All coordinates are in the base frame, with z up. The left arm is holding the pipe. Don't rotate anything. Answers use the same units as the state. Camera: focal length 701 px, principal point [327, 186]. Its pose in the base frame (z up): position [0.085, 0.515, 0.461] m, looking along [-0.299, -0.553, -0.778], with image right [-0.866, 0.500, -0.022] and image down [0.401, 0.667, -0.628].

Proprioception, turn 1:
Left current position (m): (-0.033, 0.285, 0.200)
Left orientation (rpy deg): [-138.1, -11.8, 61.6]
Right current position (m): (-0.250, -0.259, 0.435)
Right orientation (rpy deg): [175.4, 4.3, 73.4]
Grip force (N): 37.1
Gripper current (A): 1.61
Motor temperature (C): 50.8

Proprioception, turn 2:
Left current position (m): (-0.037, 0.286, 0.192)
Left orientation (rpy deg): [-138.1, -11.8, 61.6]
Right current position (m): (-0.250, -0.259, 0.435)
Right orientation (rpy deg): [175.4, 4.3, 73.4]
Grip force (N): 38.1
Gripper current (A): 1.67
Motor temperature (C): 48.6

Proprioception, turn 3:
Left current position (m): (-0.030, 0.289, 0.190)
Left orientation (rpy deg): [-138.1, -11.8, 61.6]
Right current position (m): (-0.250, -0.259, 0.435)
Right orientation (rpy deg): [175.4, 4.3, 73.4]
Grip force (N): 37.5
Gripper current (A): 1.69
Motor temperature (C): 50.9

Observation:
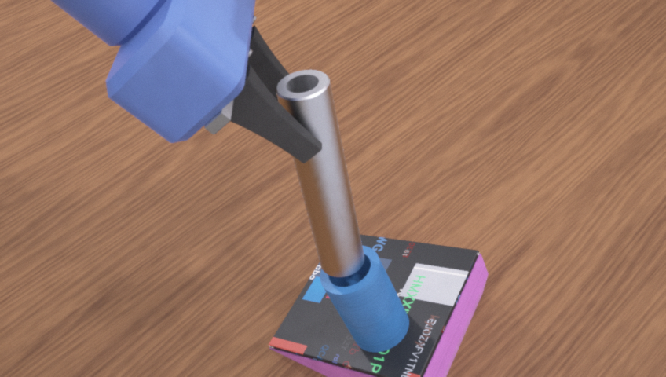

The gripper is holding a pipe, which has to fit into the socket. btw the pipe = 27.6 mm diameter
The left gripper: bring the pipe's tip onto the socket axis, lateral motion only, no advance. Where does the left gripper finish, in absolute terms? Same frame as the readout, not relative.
(-0.031, 0.291, 0.191)
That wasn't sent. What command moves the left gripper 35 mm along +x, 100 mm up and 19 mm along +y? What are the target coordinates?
(0.005, 0.308, 0.290)
